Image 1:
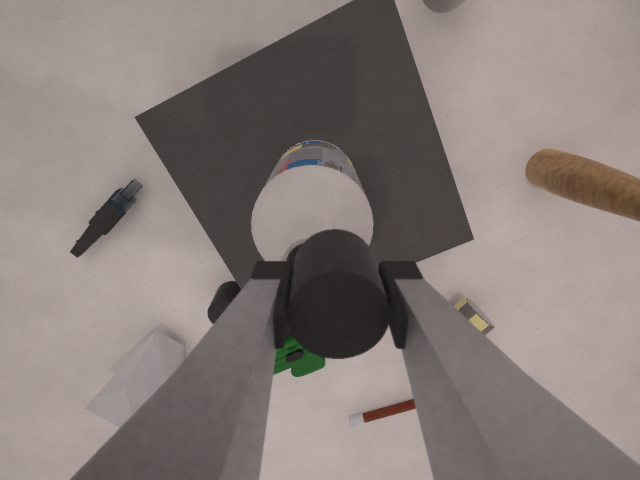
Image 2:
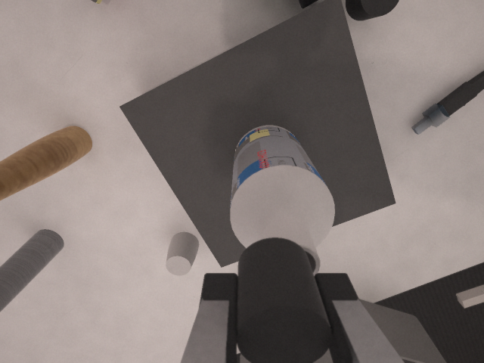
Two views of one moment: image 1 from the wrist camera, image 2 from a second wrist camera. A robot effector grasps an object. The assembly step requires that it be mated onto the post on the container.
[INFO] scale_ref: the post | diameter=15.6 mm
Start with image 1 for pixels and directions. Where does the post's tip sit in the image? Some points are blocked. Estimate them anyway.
[310, 264]
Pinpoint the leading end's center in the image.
[334, 266]
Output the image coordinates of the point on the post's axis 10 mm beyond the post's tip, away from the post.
[309, 282]
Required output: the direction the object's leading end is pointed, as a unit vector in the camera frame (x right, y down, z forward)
[0.00, -0.38, 0.93]
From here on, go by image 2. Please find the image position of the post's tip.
[294, 266]
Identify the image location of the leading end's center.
[273, 266]
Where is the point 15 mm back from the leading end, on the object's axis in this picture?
[279, 307]
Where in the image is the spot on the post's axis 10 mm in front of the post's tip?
[300, 292]
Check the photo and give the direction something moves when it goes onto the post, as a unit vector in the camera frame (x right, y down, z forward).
[0.00, -0.42, 0.91]
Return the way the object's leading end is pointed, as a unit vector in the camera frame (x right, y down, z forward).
[0.00, -0.42, 0.91]
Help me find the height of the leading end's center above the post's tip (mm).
0
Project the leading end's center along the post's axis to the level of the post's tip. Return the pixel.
[273, 265]
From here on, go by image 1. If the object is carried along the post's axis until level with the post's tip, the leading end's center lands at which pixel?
[334, 265]
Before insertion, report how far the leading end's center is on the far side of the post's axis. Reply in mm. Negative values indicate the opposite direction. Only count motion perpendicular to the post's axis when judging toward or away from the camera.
0
